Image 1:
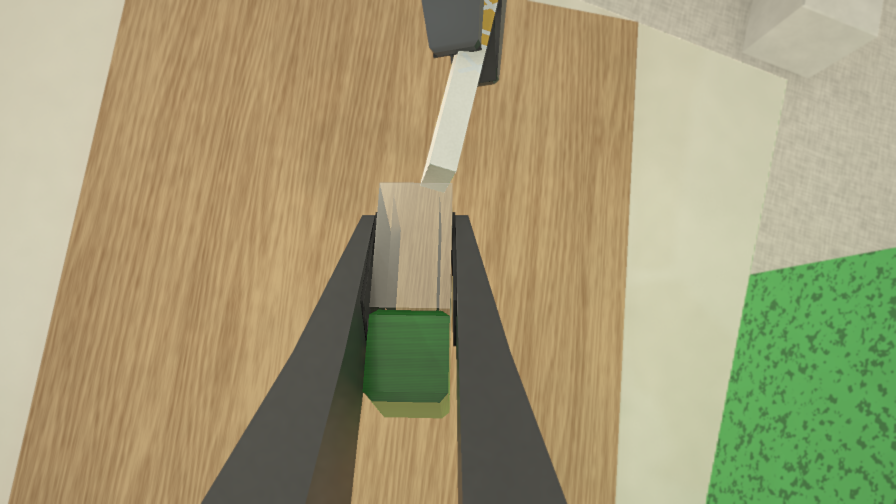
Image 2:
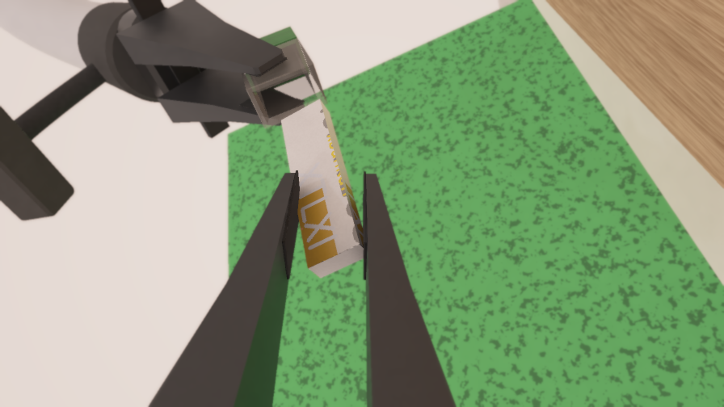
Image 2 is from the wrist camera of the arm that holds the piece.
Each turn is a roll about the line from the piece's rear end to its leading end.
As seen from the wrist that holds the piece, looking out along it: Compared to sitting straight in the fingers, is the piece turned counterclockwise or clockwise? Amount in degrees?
Counterclockwise, 26 deg

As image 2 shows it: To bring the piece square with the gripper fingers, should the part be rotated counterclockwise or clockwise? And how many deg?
Clockwise, 26 deg

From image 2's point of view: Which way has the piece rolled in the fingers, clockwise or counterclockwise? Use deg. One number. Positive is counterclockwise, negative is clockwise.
+26

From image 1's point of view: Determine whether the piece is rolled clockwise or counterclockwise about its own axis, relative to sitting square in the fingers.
Clockwise
